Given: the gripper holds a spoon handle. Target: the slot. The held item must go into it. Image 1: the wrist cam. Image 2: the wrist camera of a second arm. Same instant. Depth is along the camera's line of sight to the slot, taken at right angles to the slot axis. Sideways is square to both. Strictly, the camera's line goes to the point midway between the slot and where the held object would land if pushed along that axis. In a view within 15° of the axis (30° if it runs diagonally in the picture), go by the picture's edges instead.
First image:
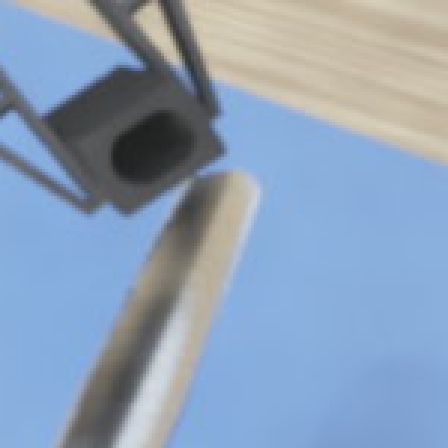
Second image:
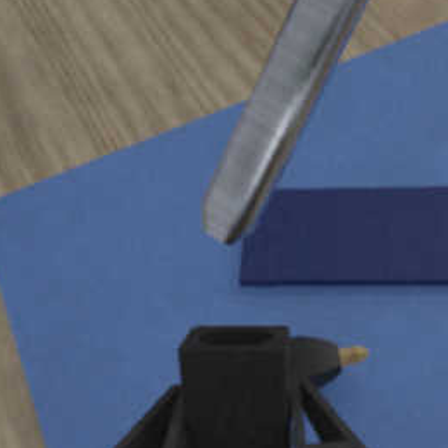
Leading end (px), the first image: (223, 183)
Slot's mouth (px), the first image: (152, 147)
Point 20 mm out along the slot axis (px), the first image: (190, 166)
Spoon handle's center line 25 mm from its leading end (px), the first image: (188, 264)
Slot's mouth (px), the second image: (236, 337)
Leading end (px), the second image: (218, 236)
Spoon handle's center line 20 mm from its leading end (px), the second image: (269, 129)
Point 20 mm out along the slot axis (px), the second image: (229, 223)
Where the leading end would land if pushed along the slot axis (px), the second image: (224, 328)
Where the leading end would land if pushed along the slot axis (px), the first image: (189, 166)

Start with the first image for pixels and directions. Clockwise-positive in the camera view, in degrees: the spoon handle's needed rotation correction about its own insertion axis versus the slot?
-17°

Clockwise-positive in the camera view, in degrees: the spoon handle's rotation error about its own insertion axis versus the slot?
17°

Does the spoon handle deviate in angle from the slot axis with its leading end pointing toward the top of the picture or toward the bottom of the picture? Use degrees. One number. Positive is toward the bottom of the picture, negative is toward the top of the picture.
-24

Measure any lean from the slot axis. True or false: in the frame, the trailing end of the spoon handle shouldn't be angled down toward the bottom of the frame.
True

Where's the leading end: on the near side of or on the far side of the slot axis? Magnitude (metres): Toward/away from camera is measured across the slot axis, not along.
0.0061 m to the far side

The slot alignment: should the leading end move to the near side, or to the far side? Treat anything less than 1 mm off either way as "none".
Near side

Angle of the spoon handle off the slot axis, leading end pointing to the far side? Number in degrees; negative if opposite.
17

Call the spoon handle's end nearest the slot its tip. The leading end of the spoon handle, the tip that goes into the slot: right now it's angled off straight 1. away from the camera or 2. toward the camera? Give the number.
1

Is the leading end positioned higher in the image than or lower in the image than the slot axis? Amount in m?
0.0001 m lower

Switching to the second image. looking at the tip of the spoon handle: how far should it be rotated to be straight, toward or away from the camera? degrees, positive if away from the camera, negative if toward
-7°

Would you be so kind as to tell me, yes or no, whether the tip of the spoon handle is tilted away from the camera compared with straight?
Yes
